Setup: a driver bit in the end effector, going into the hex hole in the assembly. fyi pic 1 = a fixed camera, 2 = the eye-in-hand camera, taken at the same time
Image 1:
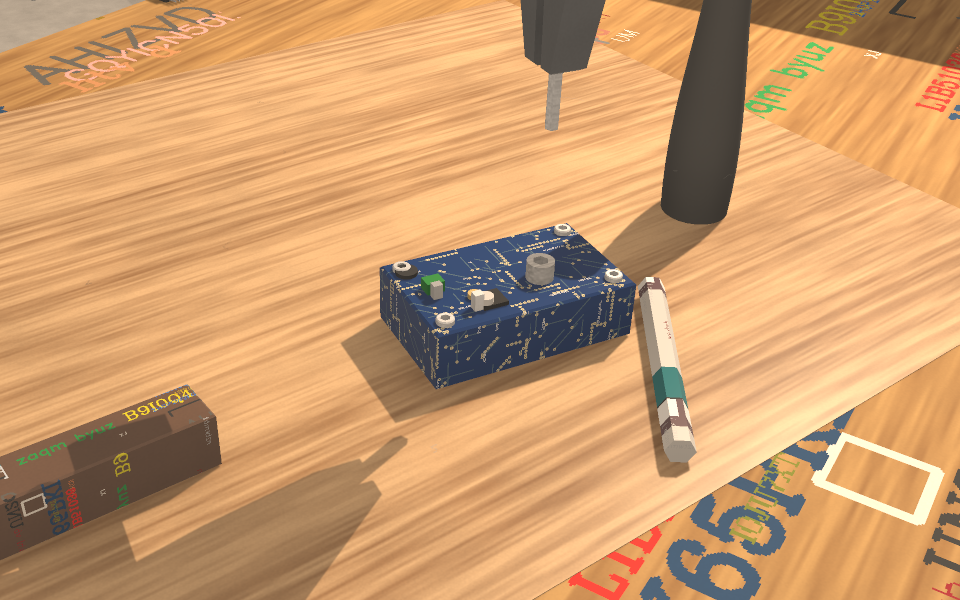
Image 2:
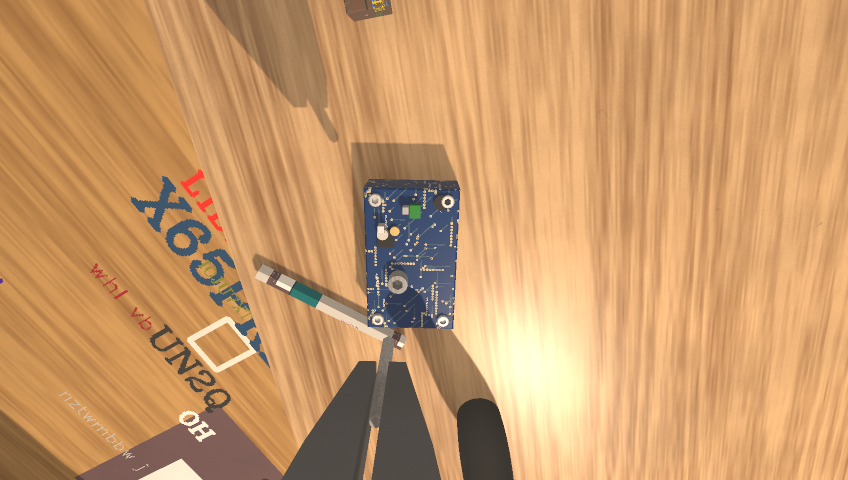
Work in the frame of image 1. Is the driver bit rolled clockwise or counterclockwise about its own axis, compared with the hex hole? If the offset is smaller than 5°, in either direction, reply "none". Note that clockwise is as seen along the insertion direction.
none
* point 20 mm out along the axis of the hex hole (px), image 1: [545, 206]
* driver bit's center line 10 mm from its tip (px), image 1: [553, 97]
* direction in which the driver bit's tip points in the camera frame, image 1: [-0.04, 0.83, 0.55]
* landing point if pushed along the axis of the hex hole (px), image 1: [540, 260]
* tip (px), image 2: [388, 341]
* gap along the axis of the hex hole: 46.9 mm
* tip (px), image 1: [551, 128]
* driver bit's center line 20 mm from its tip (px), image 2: [383, 376]
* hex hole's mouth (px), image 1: [540, 260]
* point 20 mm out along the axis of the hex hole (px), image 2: [394, 305]
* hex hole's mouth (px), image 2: [397, 285]
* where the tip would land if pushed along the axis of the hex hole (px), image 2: [397, 284]
